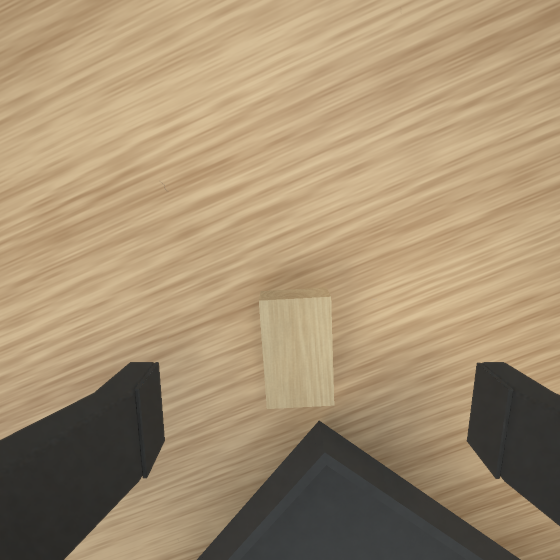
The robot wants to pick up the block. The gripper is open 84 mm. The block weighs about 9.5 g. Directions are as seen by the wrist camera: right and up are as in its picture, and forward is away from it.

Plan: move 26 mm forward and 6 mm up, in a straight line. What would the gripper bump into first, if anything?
Nothing

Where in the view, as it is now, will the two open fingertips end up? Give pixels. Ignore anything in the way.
(187, 359) and (431, 359)

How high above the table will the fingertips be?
24 mm

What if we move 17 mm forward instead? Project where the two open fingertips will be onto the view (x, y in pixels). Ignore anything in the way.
(179, 384) and (443, 384)

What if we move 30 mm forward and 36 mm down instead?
(189, 476) and (427, 476)

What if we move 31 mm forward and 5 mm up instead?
(190, 360) and (425, 360)

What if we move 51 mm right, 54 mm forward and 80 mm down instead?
(325, 549) and (526, 549)

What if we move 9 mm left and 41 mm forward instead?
(173, 366) and (391, 366)

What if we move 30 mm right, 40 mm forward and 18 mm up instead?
(274, 319) and (494, 320)

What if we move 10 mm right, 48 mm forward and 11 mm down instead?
(224, 388) and (432, 389)
